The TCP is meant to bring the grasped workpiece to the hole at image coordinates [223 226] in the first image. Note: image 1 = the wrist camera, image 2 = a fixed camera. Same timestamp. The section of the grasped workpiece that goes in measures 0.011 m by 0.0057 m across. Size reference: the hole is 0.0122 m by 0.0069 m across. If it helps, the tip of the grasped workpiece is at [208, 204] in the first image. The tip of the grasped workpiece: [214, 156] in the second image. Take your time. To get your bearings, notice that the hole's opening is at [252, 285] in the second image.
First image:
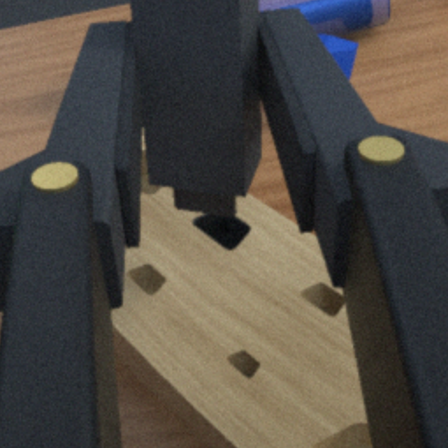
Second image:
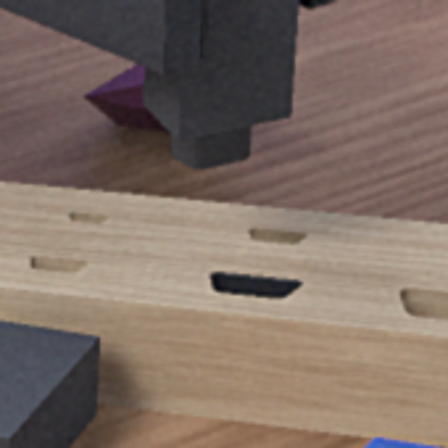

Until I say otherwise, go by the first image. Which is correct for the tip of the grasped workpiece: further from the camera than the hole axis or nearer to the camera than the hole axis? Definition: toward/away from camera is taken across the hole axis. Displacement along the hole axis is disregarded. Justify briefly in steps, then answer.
The first image: tip at [208, 204], hole at [223, 226]
The second image: tip at [214, 156], hole at [252, 285]
Let g be the gap along the axis, d the offset away from the first image's camera, and s the offset to the right in the first image
s ≈ -1.7 mm
In the first image it looks 4.4 mm out along the axis: 0.73 g + 0.69 d + 0.01 s = 4.4
In the second image it looks 17.2 mm out along the axis: 0.92 g - 0.25 d - 0.3 s = 17.2
Solving: g = 15.4 mm, d = -9.9 mm
=> nearer

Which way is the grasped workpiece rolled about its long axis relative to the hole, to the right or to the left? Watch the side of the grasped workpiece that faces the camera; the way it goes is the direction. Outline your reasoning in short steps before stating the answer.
Across its tip, its midline runs from [180, 200] to [238, 207]
Matched to the hole, that would run from [190, 191] to [228, 217]
So it's rolled about 35° to the right
=> right

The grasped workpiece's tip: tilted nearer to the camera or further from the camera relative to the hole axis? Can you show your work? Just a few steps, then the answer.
If it were straight, the grasped workpiece would be seen about 49° from end-on
It's seen about 53° from end-on
Its upper end leans 53 - 49 = 4° further from the camera, so its tip points nearer to the camera
=> nearer

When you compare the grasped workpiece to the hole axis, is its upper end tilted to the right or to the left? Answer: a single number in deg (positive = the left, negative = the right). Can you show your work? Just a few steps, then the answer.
Tip at [208, 204]
30 mm back along its center line: [199, 44]
If it were straight, that would be at [176, 54]
The difference has a component of 24.2 px to the right
At about 6.64 px/mm, that's 24.2 / 6.64 = 3.6 mm
Its upper end leans asin(3.6 / 30) = 7° that way, so its tip points to the left
=> -7
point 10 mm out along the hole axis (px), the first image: [215, 189]
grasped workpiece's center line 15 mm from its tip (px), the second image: [219, 55]
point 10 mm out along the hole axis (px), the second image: [258, 217]
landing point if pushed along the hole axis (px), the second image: [207, 262]
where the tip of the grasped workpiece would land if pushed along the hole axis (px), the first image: [222, 264]
